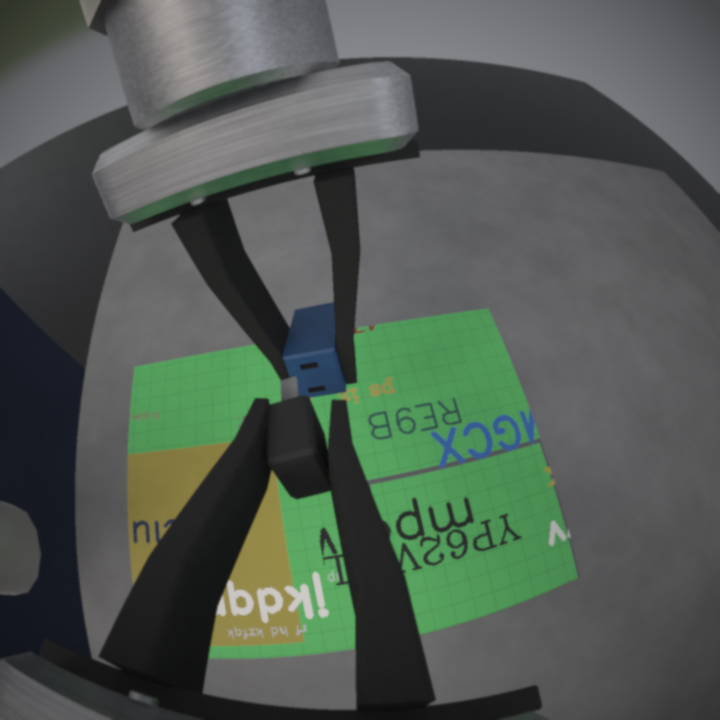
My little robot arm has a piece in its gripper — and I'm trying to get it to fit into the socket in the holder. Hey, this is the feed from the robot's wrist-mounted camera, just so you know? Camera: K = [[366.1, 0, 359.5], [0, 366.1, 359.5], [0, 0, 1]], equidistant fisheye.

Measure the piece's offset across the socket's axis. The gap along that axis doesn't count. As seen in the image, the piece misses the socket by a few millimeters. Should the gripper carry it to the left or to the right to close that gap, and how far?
To the right, 6.9 mm
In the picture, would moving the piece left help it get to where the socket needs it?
No
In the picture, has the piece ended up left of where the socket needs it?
Yes
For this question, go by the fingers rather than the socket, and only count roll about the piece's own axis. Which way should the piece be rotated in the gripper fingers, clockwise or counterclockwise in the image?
Clockwise
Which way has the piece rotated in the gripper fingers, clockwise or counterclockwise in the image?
Counterclockwise
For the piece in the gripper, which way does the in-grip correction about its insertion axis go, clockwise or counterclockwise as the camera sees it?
clockwise
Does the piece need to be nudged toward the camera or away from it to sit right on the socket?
Away from it
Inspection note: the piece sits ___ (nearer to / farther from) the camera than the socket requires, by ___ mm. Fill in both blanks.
Nearer to, 3.2 mm
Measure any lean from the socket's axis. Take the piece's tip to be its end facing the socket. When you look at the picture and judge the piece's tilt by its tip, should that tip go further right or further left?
The tip should go further right.
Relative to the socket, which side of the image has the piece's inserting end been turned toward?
Left
